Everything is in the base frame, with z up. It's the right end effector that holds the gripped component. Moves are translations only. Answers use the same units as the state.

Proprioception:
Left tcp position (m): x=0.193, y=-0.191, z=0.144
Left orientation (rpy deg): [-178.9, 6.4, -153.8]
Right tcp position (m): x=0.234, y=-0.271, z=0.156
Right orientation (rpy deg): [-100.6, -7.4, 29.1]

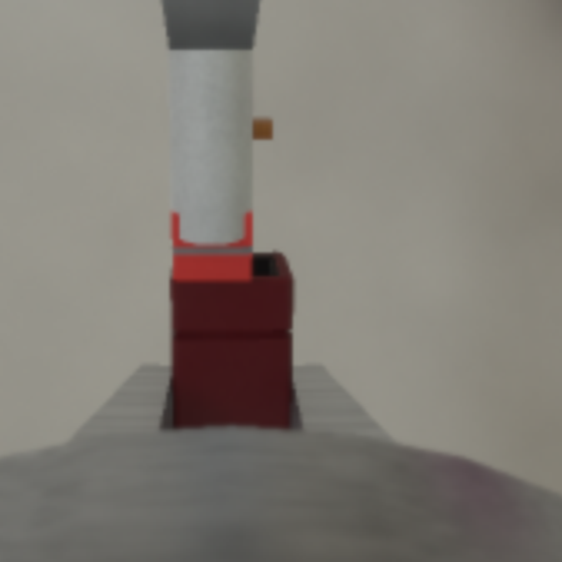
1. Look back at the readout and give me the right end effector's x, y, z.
x=0.234, y=-0.271, z=0.156
